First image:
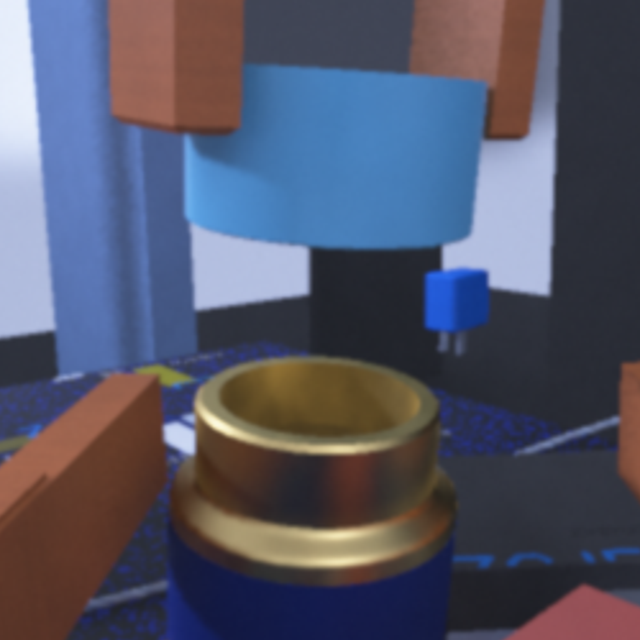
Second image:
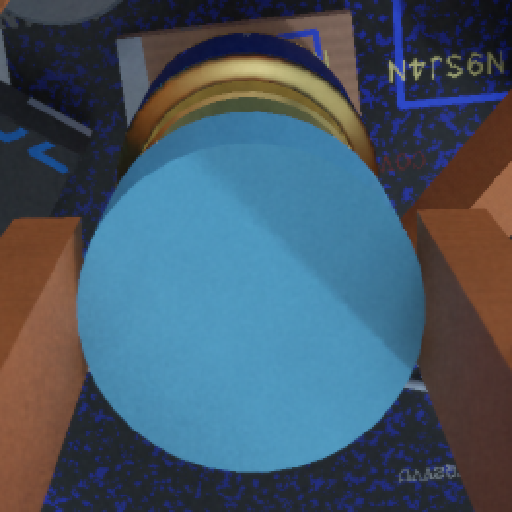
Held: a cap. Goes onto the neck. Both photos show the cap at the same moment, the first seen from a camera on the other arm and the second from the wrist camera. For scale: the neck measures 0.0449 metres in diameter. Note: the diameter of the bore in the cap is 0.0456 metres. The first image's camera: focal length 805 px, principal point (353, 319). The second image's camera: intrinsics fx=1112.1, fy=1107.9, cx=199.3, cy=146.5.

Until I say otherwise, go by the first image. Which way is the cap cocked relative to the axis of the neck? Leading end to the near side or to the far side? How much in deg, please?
0°

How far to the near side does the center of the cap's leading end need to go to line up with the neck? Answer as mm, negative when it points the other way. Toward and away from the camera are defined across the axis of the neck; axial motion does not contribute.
-0.2
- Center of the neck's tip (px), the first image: (319, 395)
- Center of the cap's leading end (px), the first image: (329, 221)
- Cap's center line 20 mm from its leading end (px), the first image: (336, 101)
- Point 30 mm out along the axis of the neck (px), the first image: (328, 233)
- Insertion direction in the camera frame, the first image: [-0.06, 0.96, 0.28]
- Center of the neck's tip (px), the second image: (247, 208)
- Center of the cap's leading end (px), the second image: (248, 259)
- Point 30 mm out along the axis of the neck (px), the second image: (248, 256)
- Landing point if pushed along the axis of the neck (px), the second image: (247, 207)
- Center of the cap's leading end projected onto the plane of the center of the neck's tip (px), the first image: (320, 395)
